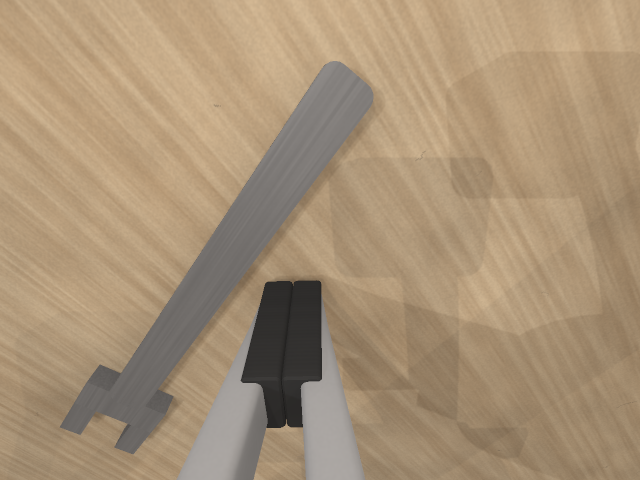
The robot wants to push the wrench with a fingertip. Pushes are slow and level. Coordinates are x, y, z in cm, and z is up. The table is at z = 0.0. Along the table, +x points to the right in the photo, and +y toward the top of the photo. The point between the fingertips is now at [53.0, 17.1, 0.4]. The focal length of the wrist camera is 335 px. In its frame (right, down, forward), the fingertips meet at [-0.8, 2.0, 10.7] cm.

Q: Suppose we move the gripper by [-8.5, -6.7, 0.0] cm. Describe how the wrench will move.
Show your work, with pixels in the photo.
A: The push goes from [294, 301] to [92, 433].
In the photo, it goes mostly left.
The center of mass is at [183, 318].
The push's line passes below the center of mass.
Pushing left, below the center of mass, turns it clockwise.
Answer: It slides, and turns clockwise by about 15° (seen from above).

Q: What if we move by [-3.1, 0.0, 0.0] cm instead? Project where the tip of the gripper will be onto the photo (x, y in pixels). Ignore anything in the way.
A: [199, 302]

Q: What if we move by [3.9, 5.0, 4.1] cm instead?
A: [535, 200]

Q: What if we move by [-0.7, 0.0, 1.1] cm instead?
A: [268, 324]
